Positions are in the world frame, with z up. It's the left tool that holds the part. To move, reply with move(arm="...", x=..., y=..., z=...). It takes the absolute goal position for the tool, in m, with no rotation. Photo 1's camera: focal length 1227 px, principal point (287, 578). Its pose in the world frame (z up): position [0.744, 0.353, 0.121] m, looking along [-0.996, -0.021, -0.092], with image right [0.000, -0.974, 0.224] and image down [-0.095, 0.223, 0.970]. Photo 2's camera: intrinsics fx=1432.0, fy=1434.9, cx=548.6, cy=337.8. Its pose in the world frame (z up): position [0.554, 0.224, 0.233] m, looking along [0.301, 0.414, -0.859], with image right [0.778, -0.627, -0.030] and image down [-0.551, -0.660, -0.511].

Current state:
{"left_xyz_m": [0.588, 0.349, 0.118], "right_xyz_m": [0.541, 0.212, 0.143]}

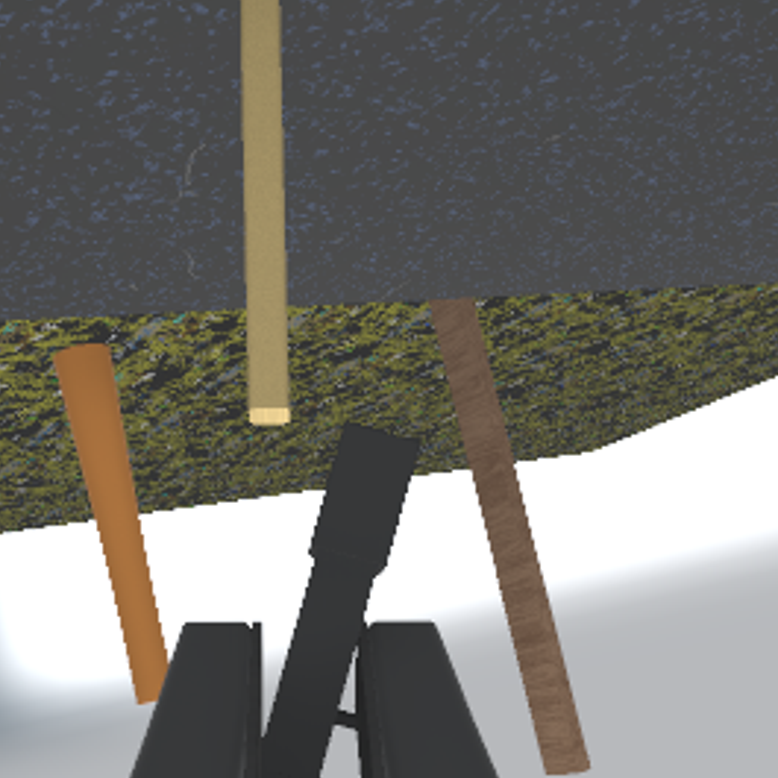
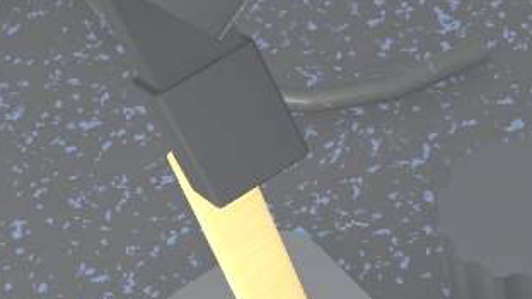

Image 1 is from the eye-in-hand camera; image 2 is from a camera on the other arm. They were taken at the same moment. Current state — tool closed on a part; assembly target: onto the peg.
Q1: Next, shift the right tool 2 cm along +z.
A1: move(arm="right", x=0.541, y=0.212, z=0.163)
